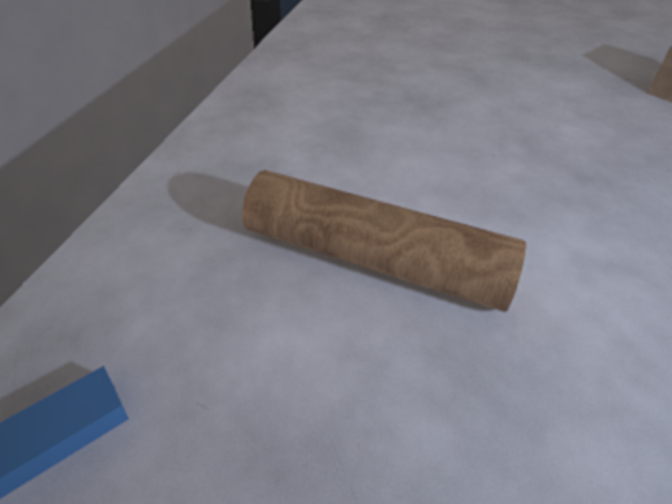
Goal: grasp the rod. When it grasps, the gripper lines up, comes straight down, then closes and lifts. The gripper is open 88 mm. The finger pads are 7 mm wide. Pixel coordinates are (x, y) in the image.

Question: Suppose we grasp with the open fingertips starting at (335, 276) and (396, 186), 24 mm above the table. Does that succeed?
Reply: Yes.
